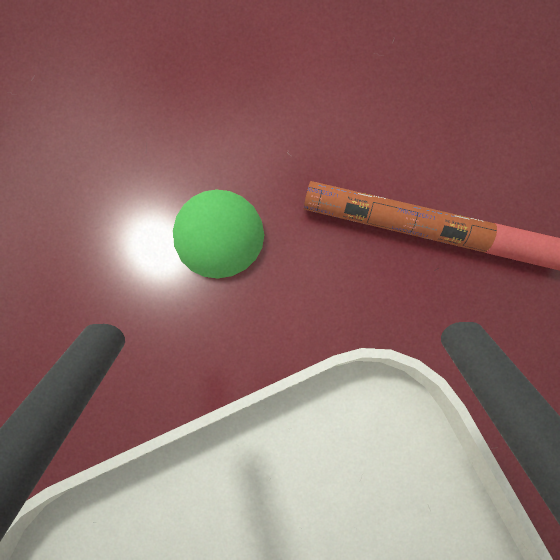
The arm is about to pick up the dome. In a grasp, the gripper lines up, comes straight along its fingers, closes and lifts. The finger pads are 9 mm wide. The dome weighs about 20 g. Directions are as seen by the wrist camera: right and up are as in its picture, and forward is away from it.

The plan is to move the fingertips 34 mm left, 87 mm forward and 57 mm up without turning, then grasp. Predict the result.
It slips out of the fingers as they lift.
